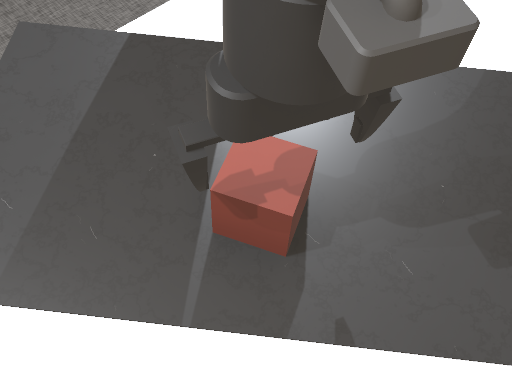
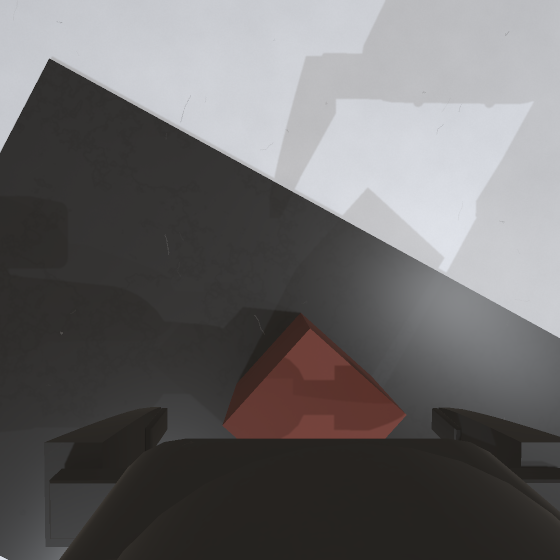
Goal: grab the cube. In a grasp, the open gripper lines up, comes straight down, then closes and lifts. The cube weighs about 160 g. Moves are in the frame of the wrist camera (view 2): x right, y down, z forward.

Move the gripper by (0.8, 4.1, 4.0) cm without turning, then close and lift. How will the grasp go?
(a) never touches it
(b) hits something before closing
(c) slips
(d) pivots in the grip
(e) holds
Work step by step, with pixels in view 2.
Open fingertips: (209, 471) and (413, 471)
Their height above the table: 3.4 cm
Way in: clear.
The fingers overlap it by 2.2 cm from their tips.
They meet a corner or a slope.
That's too steep for friction to hold.
Answer: c

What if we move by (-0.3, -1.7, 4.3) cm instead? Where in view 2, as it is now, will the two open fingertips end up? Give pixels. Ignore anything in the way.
(188, 352) and (389, 352)
